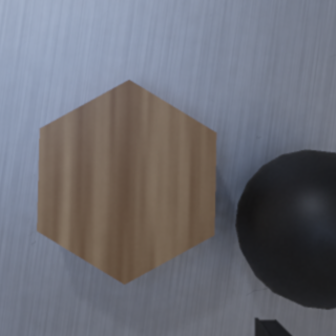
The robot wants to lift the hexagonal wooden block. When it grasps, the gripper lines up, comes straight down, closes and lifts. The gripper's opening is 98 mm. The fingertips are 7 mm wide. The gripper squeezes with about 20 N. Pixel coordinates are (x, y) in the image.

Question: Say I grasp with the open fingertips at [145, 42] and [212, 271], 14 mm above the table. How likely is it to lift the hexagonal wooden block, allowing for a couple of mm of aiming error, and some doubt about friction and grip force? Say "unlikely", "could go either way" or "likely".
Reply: could go either way
